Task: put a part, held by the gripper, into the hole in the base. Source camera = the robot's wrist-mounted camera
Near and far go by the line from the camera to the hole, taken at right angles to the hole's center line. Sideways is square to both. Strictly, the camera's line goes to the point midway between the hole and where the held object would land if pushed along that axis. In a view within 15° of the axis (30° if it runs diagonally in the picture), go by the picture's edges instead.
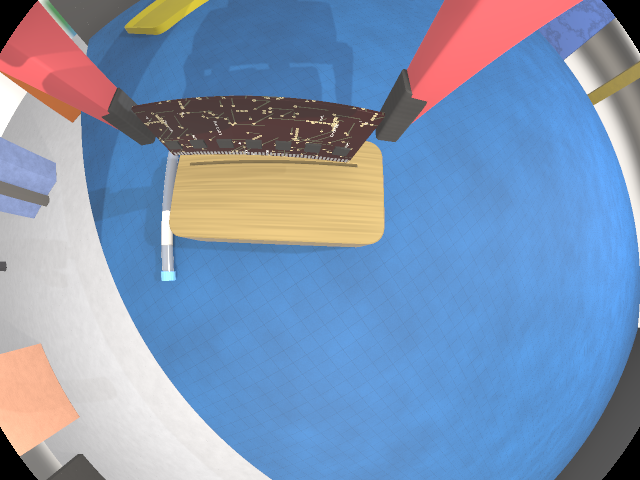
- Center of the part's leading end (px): (258, 153)
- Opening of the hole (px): (268, 161)
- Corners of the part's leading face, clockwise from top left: (178, 152), (343, 159), (343, 162), (177, 155)
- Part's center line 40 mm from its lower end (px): (251, 110)
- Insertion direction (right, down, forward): [-0.06, 0.09, 0.99]
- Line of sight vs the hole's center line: 26 degrees
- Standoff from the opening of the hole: 7.0 mm
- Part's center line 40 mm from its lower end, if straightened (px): (239, 109)
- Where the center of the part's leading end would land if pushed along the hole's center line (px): (260, 159)
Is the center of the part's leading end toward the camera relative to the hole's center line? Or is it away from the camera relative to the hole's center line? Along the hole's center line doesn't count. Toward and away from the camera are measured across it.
Away
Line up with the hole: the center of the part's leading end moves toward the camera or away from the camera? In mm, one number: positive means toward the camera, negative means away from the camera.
3.2
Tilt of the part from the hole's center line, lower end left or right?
Left
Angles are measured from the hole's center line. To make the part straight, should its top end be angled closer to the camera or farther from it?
It should be angled farther from the camera.
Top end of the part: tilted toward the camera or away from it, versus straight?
Toward
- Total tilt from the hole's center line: 7 degrees
